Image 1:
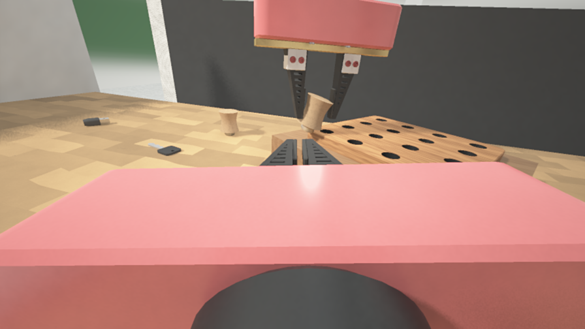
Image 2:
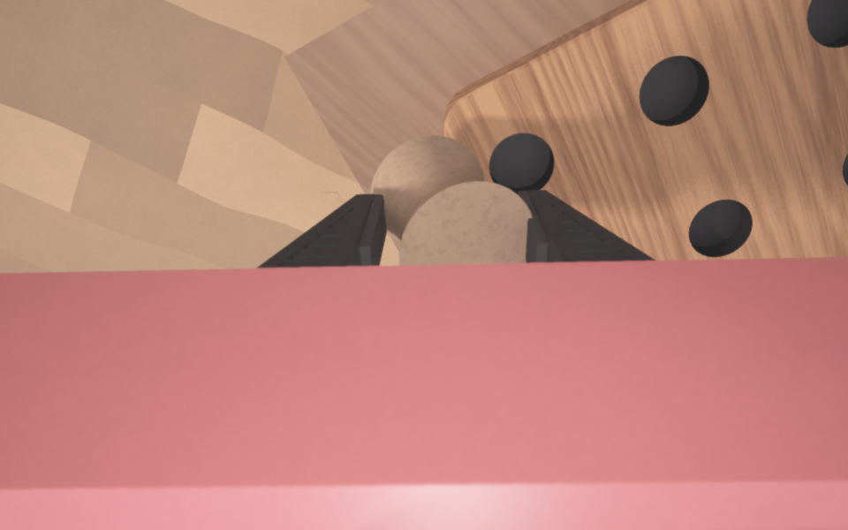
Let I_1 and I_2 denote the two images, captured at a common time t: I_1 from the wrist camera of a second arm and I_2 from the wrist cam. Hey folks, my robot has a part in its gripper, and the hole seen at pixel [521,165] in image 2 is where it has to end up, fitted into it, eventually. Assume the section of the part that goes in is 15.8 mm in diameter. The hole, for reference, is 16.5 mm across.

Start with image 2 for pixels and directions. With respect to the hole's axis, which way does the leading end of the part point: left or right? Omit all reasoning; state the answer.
left
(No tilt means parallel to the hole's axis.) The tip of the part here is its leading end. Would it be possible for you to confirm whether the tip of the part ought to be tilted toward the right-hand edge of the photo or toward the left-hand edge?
It ought to be tilted toward the right-hand edge.
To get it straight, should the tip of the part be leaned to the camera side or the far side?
Lean it 7° to the far side.
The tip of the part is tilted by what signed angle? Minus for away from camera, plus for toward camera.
+7°
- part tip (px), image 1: (306, 130)
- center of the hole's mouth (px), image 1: (326, 131)
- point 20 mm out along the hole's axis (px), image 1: (329, 114)
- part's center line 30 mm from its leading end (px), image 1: (317, 104)
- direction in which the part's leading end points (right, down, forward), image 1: [-0.36, 0.83, 0.42]
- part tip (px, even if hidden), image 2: (421, 183)
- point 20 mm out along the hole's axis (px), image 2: (532, 190)
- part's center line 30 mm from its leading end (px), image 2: (458, 233)
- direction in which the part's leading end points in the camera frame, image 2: [-0.27, -0.47, 0.84]
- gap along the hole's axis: 2.7 mm
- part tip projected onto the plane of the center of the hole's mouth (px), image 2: (421, 179)
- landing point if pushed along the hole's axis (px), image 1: (306, 132)
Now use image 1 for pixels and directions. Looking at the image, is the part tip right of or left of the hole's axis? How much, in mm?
left, 22.6 mm
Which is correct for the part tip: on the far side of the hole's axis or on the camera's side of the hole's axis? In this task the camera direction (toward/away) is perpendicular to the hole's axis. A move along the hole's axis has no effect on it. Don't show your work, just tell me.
camera's side
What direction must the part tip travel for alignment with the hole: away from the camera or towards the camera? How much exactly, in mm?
away, 12.2 mm
